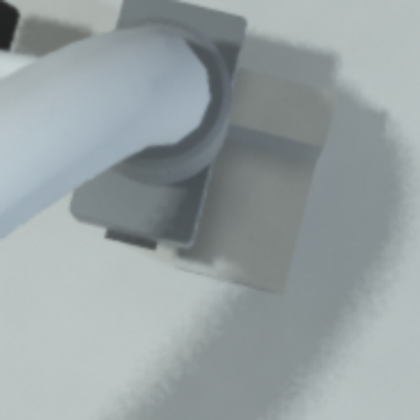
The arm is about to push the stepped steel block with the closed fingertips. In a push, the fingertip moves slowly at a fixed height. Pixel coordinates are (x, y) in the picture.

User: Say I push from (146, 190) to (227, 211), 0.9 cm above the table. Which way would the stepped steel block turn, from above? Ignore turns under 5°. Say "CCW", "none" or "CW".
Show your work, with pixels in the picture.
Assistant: In the picture, it goes mostly right.
The center of mass is at (260, 154). Projected to the push's height, it's at (259, 158).
The push's line passes below the center of mass.
Pushing right, below the center of mass, turns it counterclockwise.
Answer: CCW
